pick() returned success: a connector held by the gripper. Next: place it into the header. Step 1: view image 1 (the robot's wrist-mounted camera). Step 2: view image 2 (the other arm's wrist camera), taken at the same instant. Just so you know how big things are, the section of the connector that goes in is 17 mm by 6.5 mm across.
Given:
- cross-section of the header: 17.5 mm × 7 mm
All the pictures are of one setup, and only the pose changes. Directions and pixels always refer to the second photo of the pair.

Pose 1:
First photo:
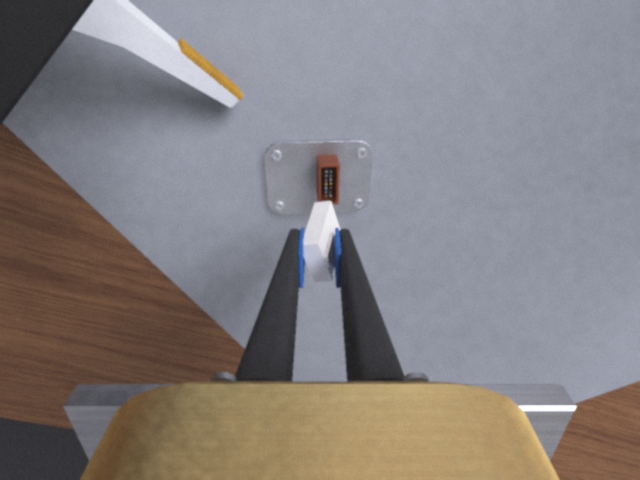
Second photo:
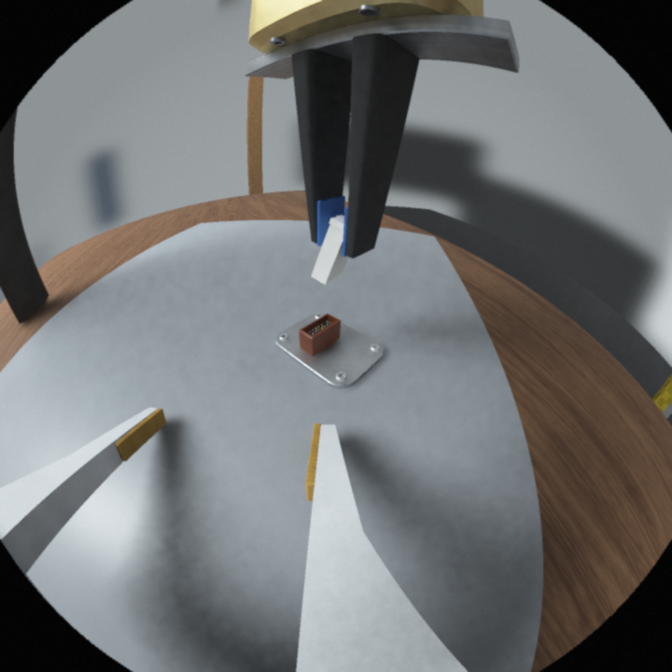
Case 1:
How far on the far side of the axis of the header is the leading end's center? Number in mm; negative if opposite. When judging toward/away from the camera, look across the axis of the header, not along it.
-0.8
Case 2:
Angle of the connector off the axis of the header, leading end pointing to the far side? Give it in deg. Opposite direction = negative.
4
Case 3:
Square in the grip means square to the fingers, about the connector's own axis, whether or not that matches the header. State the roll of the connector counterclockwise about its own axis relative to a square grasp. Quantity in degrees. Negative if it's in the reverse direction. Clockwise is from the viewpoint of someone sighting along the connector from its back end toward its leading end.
16

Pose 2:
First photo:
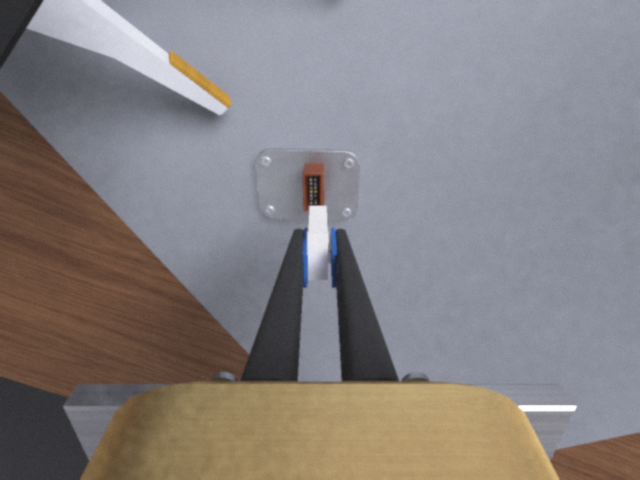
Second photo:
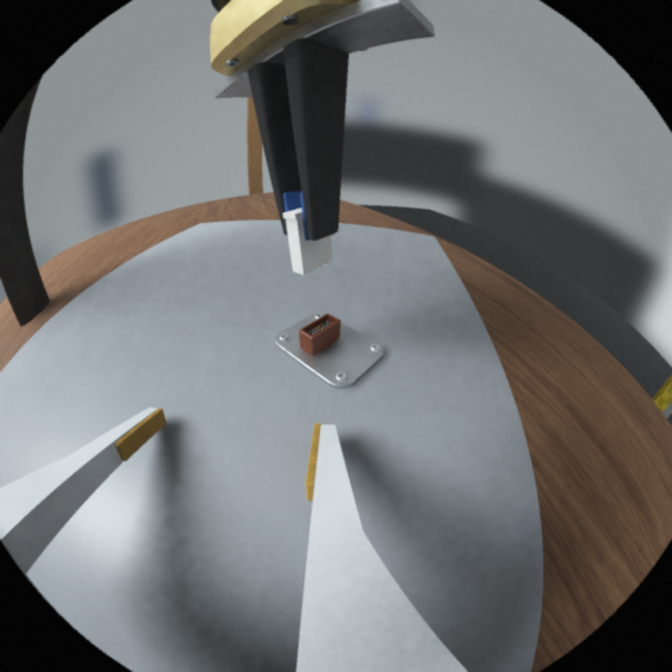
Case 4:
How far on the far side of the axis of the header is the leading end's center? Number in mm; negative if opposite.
3.1
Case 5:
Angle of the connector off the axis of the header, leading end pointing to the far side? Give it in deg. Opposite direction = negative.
0
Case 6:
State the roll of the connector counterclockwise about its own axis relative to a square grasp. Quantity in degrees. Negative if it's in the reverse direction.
0

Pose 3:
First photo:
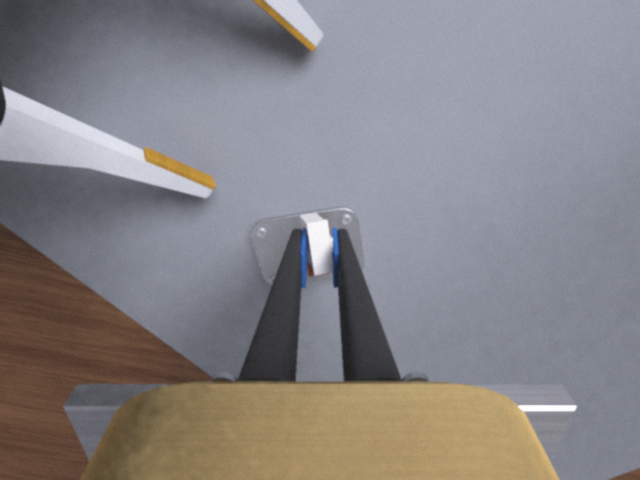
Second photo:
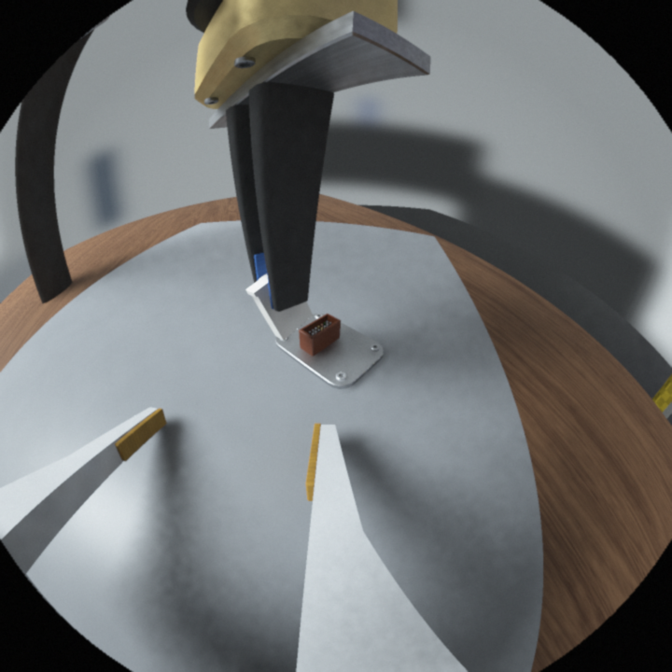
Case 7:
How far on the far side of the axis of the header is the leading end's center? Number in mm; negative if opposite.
-9.4
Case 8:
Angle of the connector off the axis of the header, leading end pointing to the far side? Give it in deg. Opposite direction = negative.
1
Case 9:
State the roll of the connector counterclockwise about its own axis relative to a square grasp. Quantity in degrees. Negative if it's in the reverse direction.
8

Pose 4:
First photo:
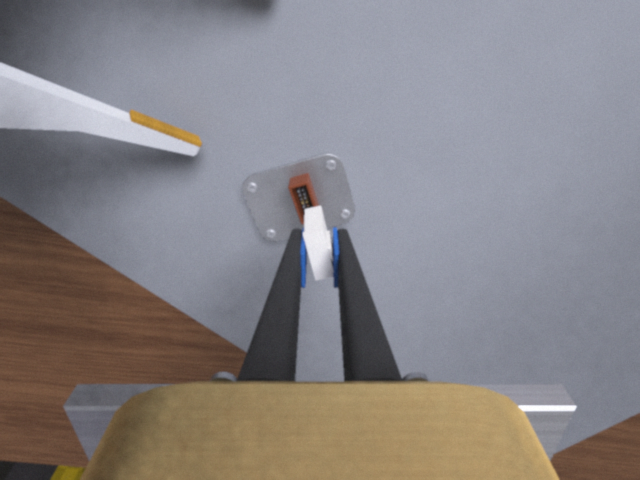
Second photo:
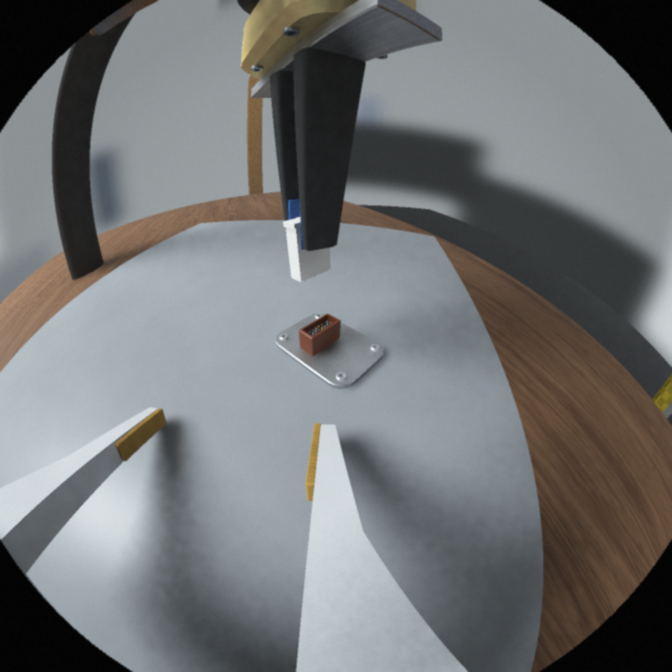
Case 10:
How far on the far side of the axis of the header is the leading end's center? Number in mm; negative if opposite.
4.8
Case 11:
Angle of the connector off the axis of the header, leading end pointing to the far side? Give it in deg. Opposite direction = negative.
0
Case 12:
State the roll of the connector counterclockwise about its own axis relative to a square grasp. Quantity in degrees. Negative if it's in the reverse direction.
13

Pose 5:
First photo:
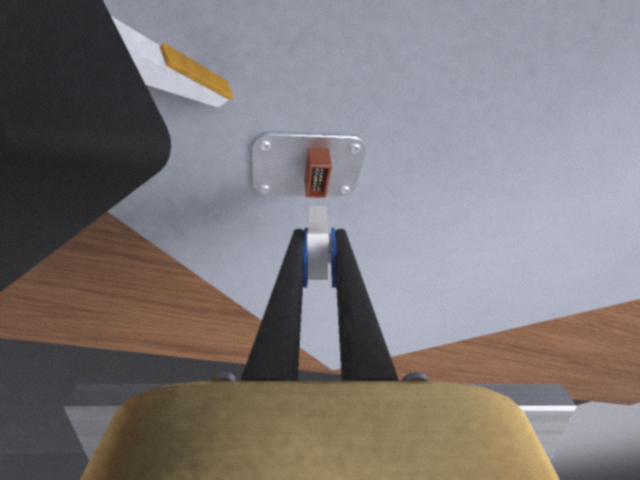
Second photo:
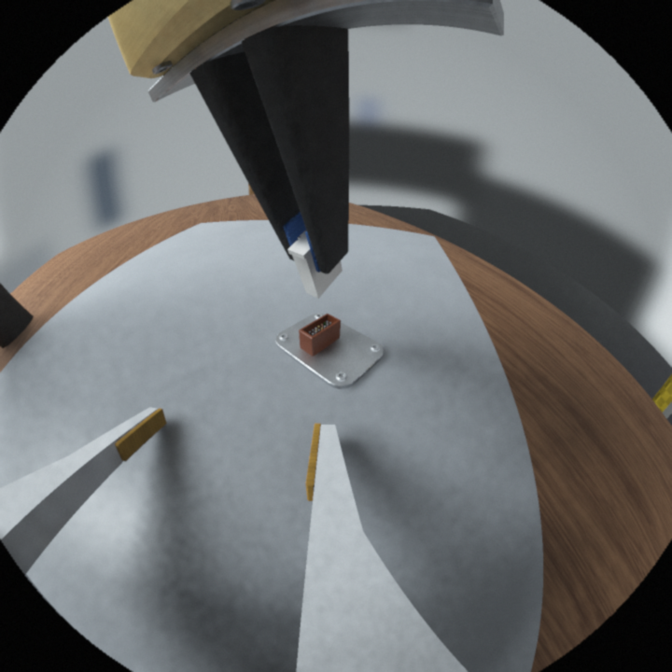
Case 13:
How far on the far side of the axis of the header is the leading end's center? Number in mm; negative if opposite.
-1.6
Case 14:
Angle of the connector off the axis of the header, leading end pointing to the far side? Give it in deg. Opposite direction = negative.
23
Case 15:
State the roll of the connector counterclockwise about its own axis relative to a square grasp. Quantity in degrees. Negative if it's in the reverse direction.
0

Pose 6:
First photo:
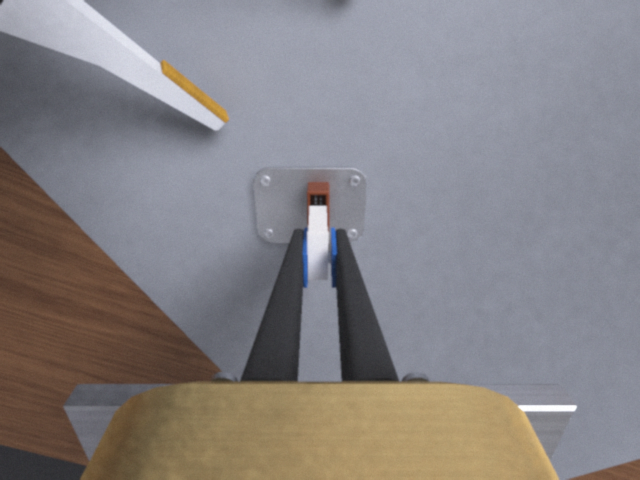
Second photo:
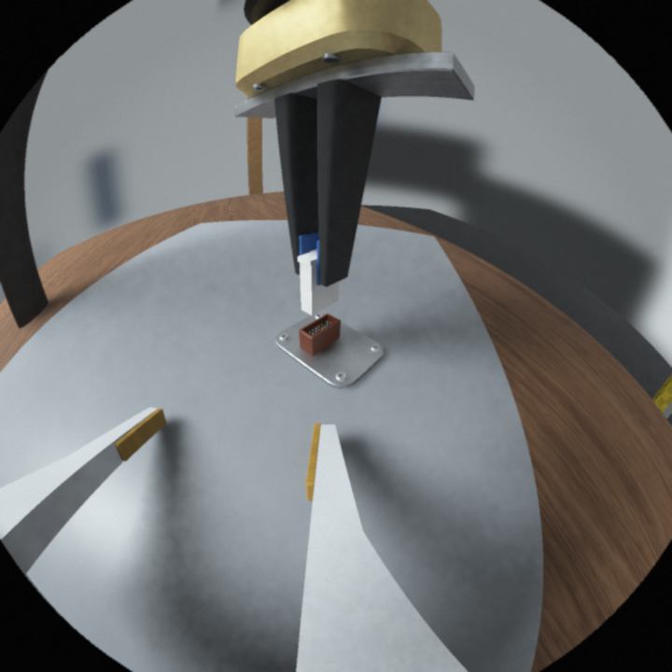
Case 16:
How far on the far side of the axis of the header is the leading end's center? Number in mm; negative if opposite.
0.0
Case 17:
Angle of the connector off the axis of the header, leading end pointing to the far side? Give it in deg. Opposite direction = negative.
0
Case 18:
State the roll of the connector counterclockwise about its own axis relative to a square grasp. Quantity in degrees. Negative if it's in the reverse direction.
0
